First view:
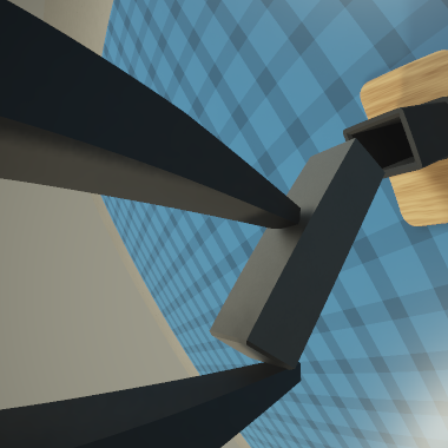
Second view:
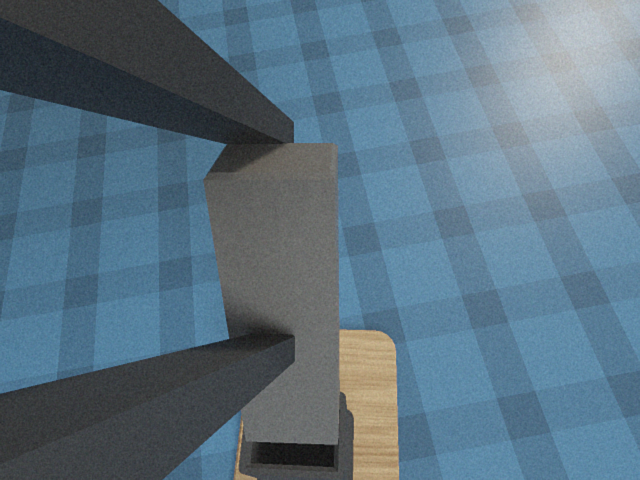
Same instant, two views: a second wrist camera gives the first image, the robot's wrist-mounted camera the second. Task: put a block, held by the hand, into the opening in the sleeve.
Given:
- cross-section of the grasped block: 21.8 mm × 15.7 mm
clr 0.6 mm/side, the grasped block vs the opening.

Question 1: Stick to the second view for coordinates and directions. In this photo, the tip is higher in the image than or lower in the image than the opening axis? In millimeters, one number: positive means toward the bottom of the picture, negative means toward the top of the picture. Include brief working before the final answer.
Tip at (295,417), opening at (293,431)
Gap along the axis ≈ 17.3 mm
Pushed straight in, it lands at (302,427)
Its miss has a component of 3.7 px toward the top of the picture
Scale that way ≈ 3.79 px/mm
Offset = 3.7 / 3.79 = 1.0 mm
Answer: -1.0
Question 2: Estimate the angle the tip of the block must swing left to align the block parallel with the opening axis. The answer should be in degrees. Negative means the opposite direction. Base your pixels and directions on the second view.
-2
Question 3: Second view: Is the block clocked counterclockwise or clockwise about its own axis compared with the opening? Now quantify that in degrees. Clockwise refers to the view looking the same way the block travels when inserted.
1° counterclockwise
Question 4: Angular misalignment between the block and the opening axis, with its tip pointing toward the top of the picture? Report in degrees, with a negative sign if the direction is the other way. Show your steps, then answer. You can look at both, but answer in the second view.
Tip at (295,417)
50 mm back along its center line: (282,248)
If it were straight, that would be at (260,367)
The difference has a component of 131.3 px toward the top of the picture
At about 5.25 px/mm, that's 131.3 / 5.25 = 25.0 mm
Its back end leans asin(25.0 / 50) = 30° that way, so its tip points toward the bottom of the picture
Answer: -30
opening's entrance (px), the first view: (380,147)
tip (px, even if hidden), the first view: (347,162)
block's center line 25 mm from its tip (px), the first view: (317,218)
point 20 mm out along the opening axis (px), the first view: (346,159)
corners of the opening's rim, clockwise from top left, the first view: (349,135), (397,116), (413,162), (364,175)
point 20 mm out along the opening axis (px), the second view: (284,420)
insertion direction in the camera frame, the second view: [0.07, 0.48, 0.87]
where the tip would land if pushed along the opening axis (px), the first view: (376,152)
